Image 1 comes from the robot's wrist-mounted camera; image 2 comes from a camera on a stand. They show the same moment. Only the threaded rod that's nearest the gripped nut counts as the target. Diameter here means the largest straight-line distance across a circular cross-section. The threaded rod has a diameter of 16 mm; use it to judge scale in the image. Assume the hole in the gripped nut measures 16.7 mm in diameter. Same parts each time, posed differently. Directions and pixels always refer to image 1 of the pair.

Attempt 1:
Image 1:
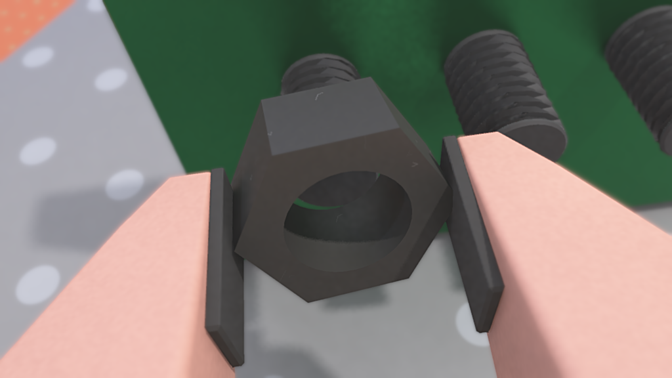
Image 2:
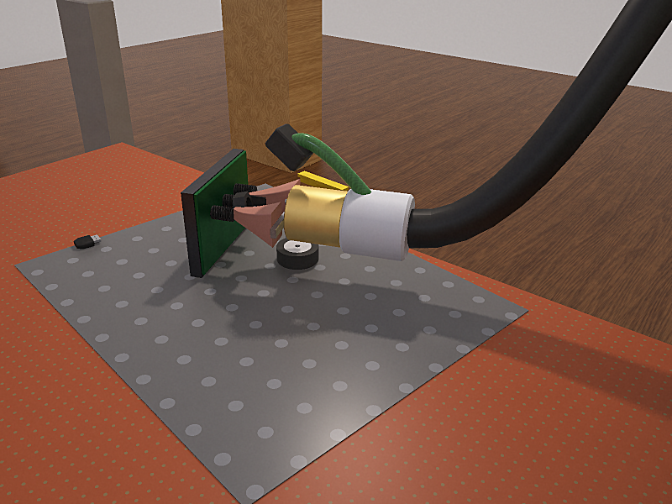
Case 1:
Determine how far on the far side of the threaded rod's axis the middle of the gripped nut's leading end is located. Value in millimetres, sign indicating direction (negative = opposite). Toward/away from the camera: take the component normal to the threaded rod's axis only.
-10.6

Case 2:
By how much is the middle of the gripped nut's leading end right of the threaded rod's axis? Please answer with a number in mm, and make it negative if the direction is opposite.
-0.4

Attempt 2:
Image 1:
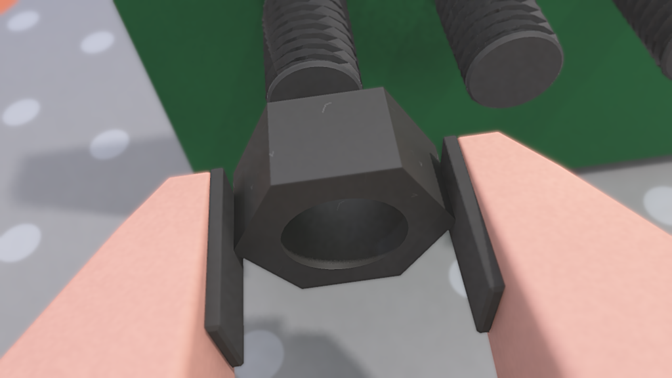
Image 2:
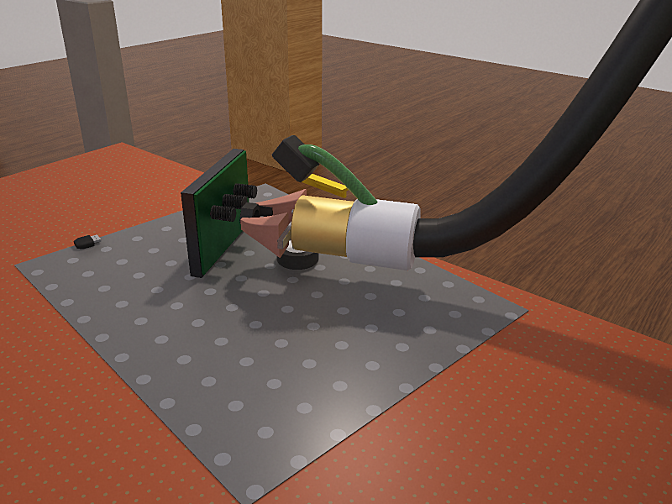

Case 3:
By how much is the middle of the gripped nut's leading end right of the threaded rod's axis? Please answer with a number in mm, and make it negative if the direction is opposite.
+1.6

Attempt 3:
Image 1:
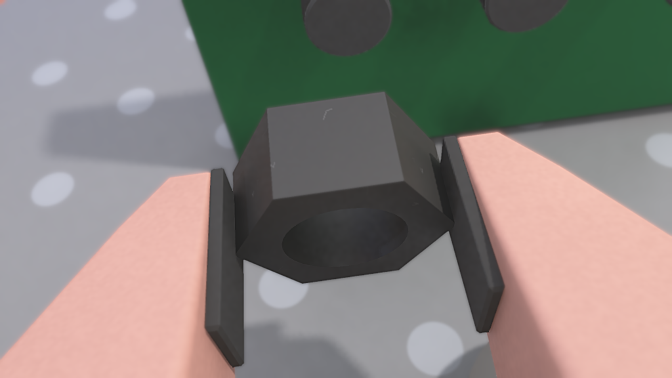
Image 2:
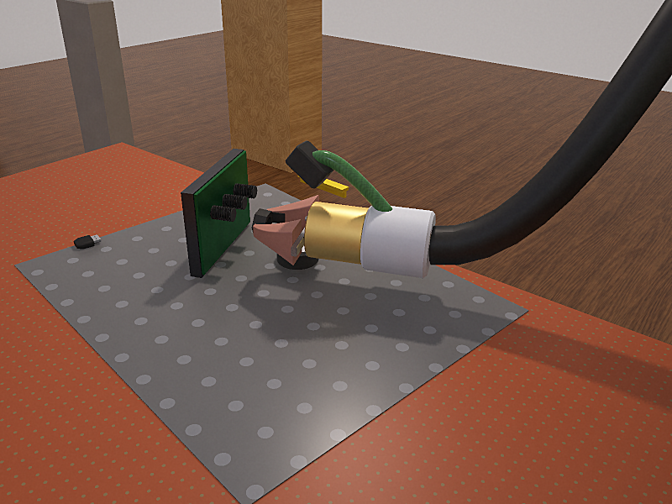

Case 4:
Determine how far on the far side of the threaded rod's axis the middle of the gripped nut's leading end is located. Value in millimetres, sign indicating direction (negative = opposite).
+1.3

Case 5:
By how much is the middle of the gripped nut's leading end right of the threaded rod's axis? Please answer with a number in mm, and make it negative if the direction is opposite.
-5.9

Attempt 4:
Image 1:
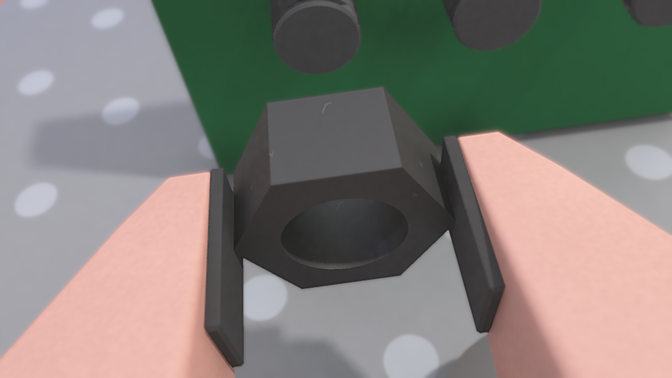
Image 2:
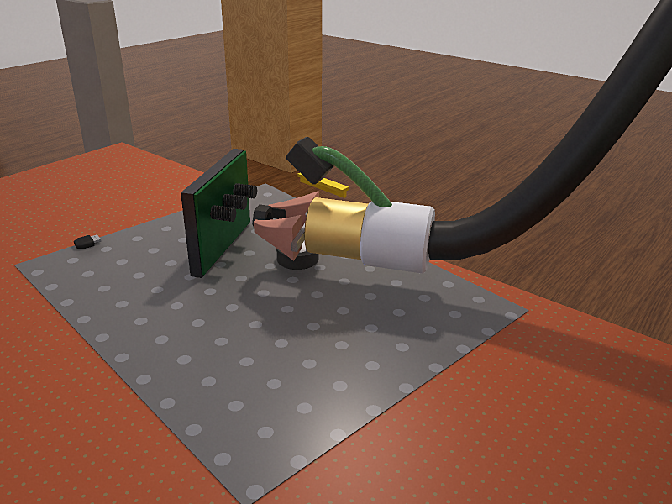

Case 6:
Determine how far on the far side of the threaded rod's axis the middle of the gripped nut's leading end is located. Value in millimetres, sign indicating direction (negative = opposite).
0.0

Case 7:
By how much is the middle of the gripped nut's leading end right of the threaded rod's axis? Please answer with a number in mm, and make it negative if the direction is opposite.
0.0
